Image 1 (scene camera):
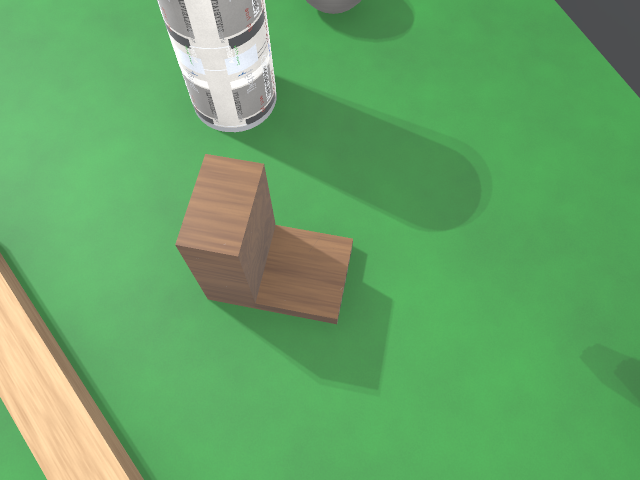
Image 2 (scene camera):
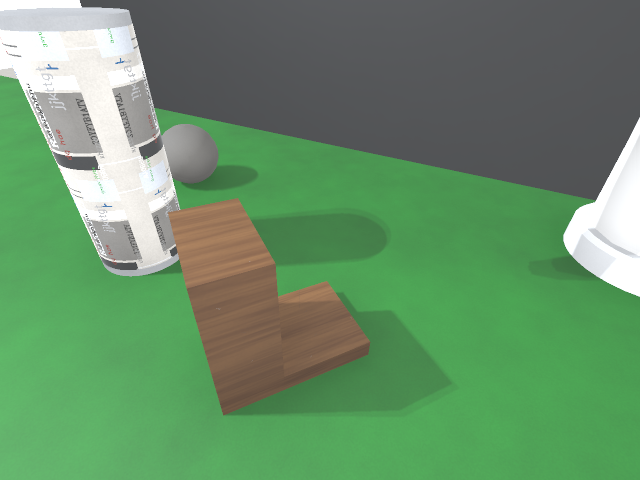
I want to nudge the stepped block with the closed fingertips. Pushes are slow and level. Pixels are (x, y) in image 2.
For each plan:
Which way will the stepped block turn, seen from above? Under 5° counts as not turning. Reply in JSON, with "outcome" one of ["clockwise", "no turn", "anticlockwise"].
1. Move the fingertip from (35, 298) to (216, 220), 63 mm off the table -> {"outcome": "clockwise"}
